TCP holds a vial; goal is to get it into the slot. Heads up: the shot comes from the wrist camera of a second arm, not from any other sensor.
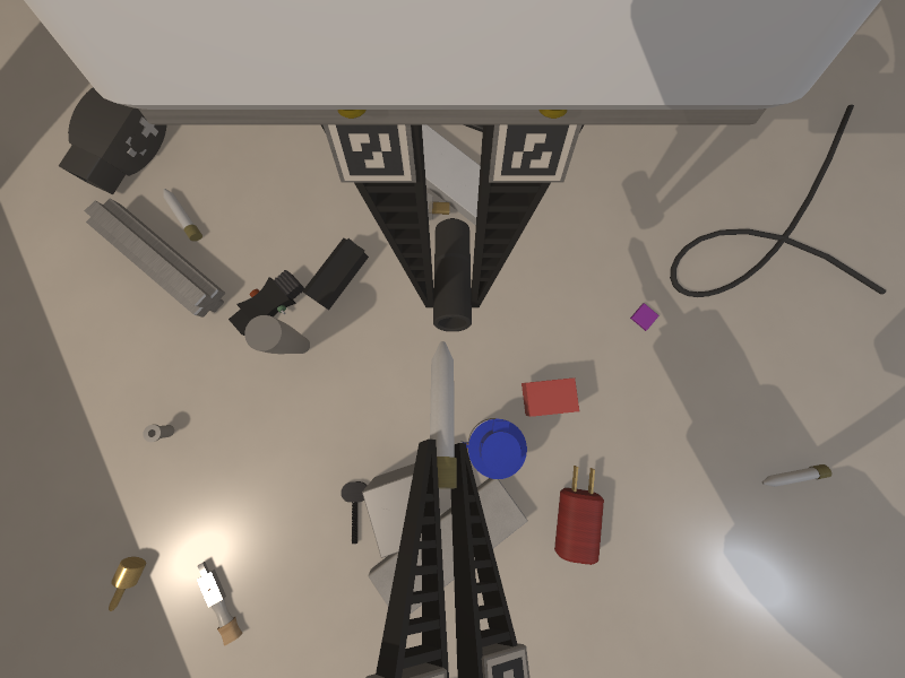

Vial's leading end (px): (442, 342)
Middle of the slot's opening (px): (452, 324)
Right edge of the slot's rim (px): (465, 324)
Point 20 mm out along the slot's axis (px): (452, 378)
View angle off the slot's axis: 64°
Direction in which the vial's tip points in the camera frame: [0.00, -0.92, 0.40]
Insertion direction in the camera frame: [0.00, -0.92, 0.40]
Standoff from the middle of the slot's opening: 1.7 mm
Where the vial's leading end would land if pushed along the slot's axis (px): (442, 338)
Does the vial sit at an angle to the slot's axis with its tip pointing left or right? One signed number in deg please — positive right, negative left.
0
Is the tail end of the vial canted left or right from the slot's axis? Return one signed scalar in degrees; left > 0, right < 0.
0
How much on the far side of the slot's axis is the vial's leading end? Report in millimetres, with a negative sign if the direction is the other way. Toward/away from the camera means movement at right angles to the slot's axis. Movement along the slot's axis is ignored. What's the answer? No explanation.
12.4
